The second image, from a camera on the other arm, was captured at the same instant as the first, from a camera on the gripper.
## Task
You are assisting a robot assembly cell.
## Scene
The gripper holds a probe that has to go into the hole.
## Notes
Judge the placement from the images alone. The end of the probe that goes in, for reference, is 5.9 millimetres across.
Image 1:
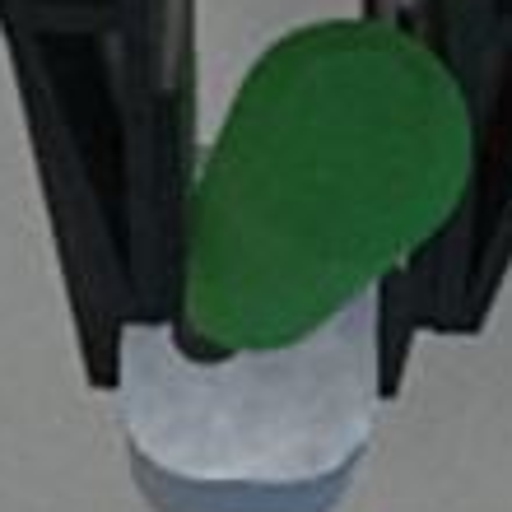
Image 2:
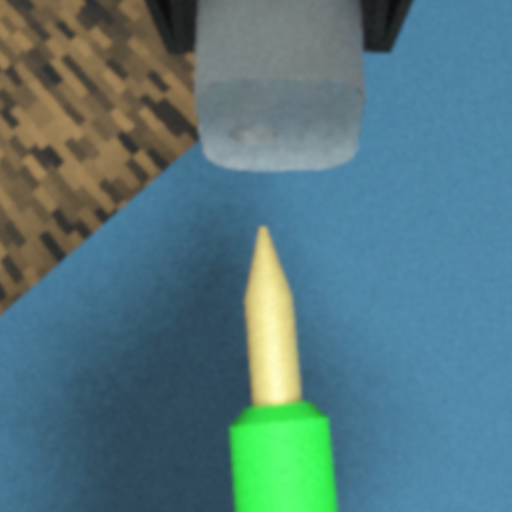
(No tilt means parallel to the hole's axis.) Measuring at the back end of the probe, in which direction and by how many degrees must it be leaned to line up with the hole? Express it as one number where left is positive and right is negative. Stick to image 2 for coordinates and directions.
+5°
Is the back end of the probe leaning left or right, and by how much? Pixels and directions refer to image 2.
Right, 5°
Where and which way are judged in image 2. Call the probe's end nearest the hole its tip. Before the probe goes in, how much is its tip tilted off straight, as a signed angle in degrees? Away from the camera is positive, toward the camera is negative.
-8°
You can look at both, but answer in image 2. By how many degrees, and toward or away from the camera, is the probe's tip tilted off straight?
8 degrees, toward the camera.
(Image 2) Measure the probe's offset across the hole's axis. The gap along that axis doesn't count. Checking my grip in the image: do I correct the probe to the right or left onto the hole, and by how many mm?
Left, 1.3 mm
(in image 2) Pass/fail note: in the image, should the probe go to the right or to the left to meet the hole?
To the left
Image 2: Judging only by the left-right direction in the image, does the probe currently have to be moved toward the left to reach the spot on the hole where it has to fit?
Yes
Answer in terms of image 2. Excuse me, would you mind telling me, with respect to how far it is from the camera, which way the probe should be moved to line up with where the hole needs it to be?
Nearer the camera
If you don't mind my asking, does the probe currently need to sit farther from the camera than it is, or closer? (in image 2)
closer
